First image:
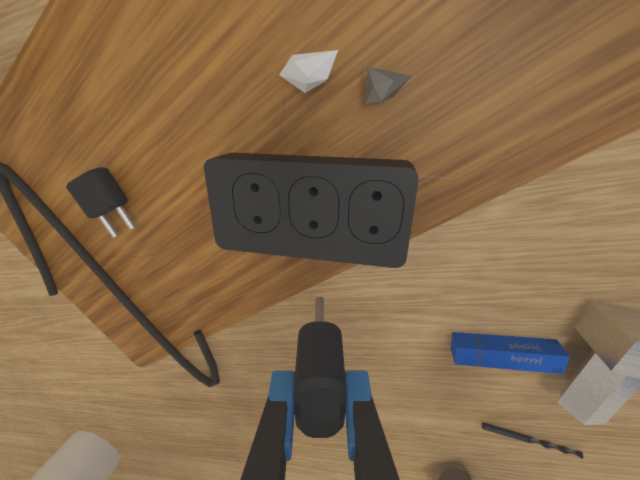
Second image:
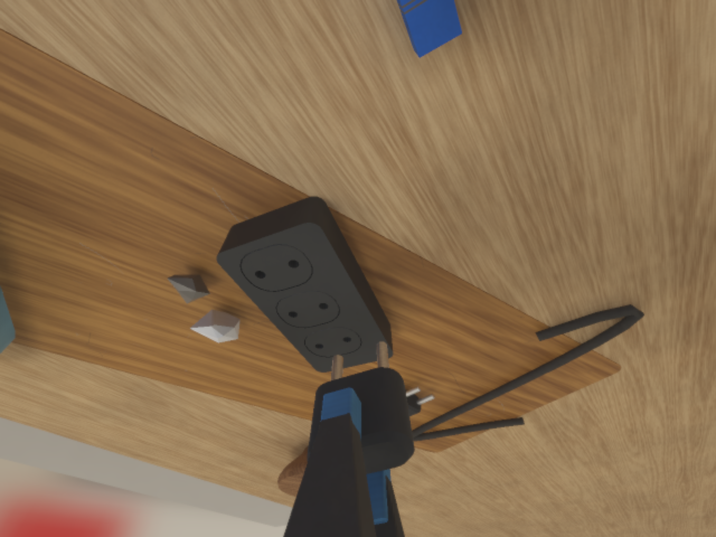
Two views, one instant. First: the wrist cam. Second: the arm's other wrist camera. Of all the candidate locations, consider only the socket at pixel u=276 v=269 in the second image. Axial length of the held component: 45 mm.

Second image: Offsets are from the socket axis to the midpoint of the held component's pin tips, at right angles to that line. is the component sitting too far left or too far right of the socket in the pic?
too far right

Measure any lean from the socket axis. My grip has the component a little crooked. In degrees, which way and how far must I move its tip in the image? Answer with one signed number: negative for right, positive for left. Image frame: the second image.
2°

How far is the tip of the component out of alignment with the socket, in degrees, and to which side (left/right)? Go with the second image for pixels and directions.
2 degrees, right

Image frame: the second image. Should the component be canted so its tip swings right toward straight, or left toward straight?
Left

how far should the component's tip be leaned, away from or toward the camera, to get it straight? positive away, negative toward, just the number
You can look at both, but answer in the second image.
-13°

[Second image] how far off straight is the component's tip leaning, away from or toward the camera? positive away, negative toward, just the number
+13°

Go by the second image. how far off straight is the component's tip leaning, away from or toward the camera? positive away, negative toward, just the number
+13°
